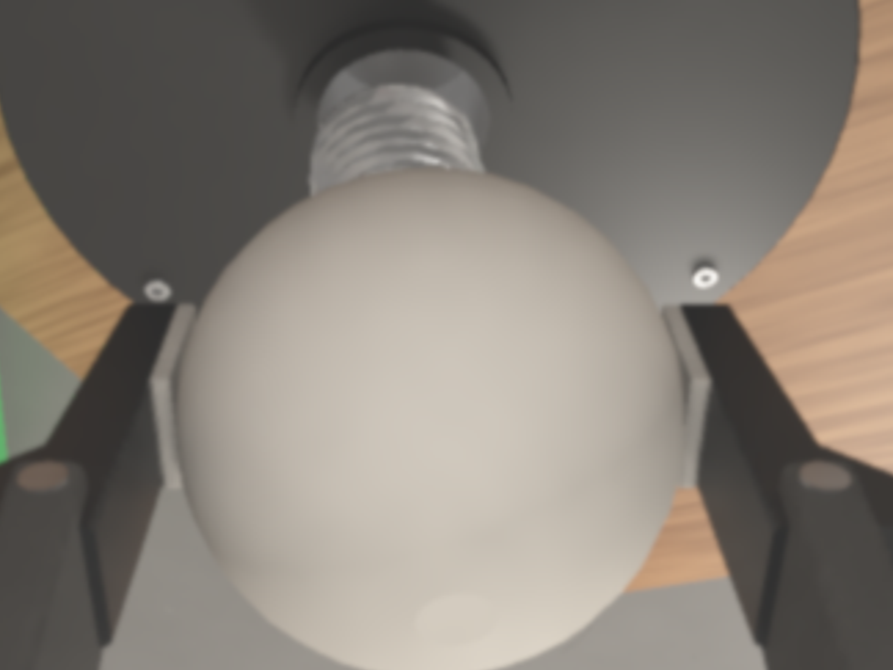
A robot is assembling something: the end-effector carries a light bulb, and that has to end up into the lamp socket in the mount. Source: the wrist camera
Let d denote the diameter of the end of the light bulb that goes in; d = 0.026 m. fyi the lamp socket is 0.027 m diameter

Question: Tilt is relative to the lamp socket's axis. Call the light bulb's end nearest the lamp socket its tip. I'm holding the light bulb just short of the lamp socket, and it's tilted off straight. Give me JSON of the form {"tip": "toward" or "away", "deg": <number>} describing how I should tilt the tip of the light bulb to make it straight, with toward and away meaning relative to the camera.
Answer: {"tip": "toward", "deg": 8.3}

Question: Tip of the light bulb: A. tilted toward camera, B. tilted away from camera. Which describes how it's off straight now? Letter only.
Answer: B

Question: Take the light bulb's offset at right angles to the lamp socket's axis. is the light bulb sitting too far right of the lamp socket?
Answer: no

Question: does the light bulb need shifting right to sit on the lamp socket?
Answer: yes

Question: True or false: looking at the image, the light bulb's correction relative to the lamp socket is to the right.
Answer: True

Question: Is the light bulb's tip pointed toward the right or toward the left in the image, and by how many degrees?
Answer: Toward the left, 4.6°

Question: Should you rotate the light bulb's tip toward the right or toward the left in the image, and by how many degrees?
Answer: Toward the right, 4.6°
